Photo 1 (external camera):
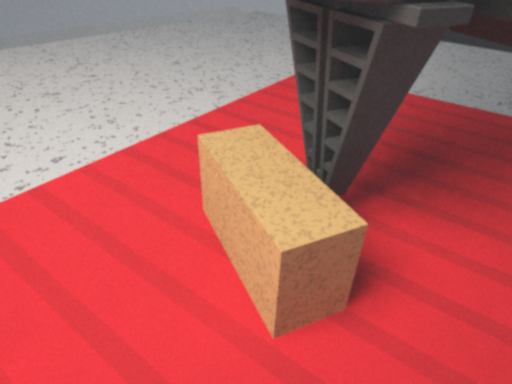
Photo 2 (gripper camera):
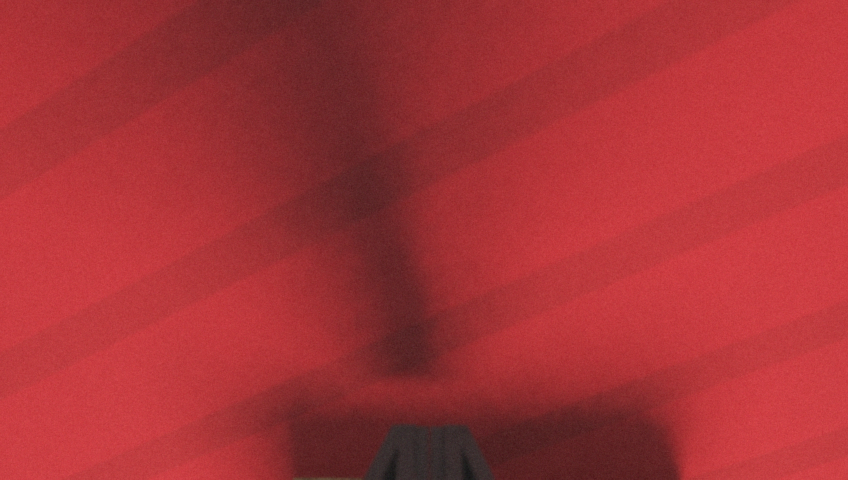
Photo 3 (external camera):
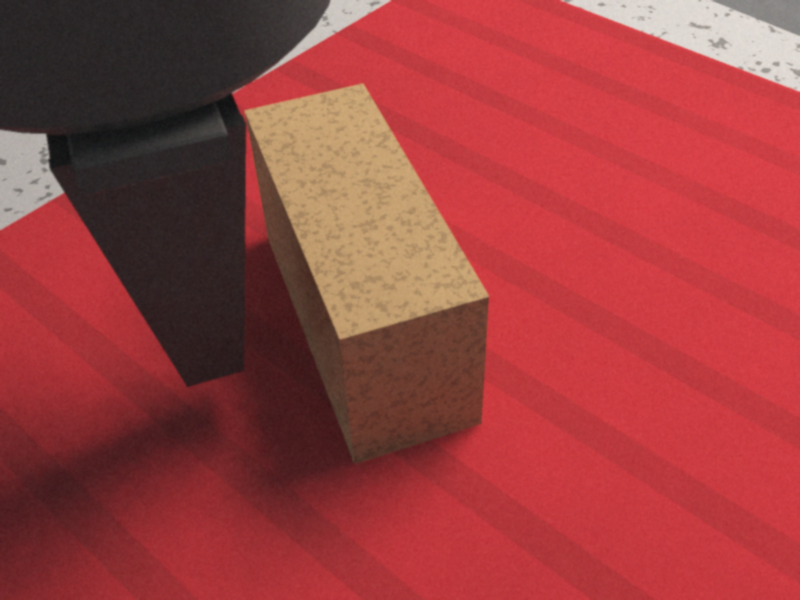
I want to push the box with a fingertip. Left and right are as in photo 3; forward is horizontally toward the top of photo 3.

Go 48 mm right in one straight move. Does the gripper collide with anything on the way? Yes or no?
Yes
